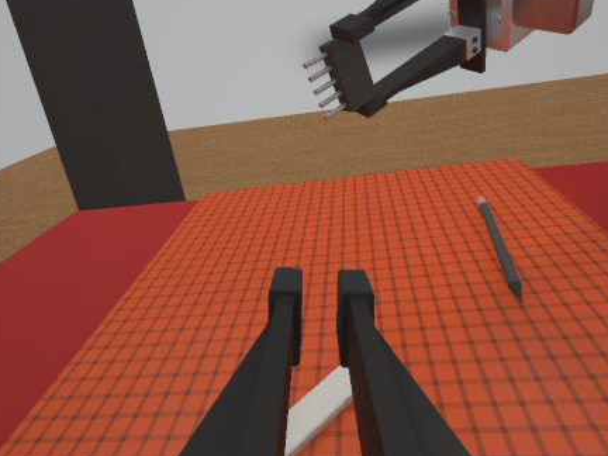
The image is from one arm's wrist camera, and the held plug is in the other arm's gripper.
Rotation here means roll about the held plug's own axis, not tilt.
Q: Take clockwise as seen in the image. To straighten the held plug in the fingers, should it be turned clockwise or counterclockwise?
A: clockwise
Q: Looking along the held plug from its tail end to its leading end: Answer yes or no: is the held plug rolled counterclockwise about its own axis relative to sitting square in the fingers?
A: no
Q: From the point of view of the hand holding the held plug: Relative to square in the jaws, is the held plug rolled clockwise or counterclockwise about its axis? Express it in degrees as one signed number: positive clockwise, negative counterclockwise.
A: +14
